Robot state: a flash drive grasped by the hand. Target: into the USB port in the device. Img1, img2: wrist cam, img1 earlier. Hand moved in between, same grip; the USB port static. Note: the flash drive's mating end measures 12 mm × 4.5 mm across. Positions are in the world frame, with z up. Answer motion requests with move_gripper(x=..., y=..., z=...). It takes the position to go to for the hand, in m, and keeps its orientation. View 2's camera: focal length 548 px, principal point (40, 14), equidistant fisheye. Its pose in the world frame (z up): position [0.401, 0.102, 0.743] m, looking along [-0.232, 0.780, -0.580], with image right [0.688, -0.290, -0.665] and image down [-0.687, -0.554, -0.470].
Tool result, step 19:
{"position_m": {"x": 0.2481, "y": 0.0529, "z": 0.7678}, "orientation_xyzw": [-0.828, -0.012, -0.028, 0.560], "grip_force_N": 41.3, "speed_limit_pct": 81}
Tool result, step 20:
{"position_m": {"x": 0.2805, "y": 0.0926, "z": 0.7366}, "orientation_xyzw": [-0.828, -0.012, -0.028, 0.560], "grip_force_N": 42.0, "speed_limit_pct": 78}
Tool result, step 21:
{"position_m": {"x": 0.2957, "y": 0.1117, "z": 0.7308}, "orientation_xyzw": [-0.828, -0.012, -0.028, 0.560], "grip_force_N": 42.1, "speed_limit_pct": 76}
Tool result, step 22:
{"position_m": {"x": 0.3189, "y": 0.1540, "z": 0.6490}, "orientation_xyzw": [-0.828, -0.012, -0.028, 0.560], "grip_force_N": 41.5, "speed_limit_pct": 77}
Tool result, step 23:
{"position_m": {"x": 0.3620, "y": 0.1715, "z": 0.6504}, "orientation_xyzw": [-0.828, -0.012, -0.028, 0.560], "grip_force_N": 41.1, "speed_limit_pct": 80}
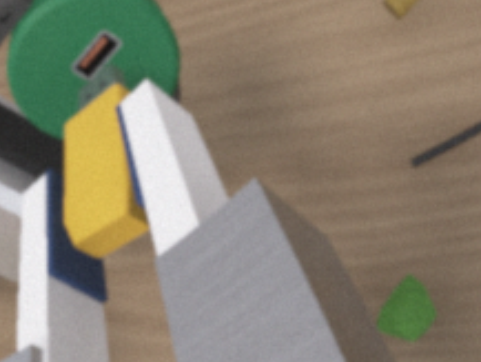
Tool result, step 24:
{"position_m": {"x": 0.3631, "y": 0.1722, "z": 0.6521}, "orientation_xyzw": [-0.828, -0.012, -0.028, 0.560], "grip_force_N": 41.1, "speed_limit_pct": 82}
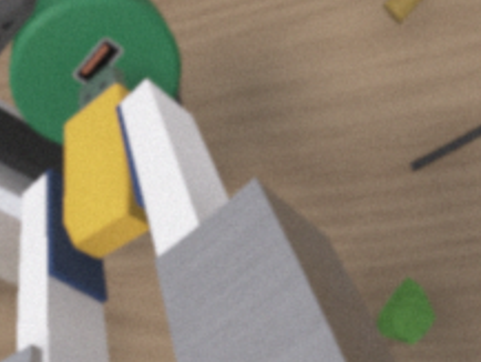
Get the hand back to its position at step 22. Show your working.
Now at {"x": 0.3631, "y": 0.1722, "z": 0.6521}
Move by {"x": -0.0442, "y": -0.0182, "z": -0.0031}
x: 0.3631 - 0.0442 = 0.3189
y: 0.1722 - 0.0182 = 0.1540
z: 0.6521 - 0.0031 = 0.6490
Answer: move_gripper(x=0.3189, y=0.1540, z=0.6490)
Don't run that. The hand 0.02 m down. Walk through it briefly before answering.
Now at {"x": 0.3631, "y": 0.1722, "z": 0.6521}
Move by {"x": 0.0000, "y": 0.0000, "z": -0.0200}
x: 0.3631 + 0.0000 = 0.3631
y: 0.1722 + 0.0000 = 0.1722
z: 0.6521 - 0.0200 = 0.6321
Answer: move_gripper(x=0.3631, y=0.1722, z=0.6321)
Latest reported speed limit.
82%
